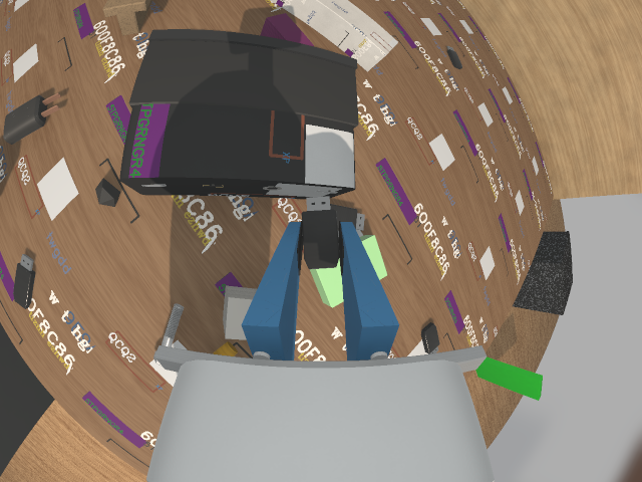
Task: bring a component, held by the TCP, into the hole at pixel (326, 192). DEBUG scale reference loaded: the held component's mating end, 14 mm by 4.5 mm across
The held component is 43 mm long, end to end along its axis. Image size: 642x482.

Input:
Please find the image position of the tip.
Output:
(317, 197)

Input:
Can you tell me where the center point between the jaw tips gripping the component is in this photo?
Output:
(320, 232)

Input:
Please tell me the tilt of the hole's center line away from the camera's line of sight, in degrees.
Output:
79.5°

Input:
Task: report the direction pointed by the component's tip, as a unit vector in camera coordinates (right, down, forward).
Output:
[-0.06, -0.99, 0.15]

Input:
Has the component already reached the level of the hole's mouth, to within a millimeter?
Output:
No

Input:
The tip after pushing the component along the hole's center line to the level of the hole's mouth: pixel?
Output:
(317, 187)

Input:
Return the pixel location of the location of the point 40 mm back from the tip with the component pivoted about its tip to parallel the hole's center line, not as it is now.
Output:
(317, 263)

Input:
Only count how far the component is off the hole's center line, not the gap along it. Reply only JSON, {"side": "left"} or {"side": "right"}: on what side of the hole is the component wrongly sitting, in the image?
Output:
{"side": "left"}

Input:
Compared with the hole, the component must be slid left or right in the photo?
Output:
Right

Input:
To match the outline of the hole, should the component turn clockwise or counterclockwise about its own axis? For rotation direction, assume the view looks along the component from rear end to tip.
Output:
Clockwise

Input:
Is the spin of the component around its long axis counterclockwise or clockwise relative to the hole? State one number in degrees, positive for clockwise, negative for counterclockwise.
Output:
-23.6

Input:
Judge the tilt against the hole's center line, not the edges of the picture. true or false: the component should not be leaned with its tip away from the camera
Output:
true

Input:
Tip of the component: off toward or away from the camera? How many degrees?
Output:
Away, 9.1°

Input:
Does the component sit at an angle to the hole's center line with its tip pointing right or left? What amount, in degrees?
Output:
Left, 3.7°

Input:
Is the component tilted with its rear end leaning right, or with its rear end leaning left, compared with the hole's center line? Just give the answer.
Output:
Right

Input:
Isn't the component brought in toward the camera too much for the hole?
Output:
Yes
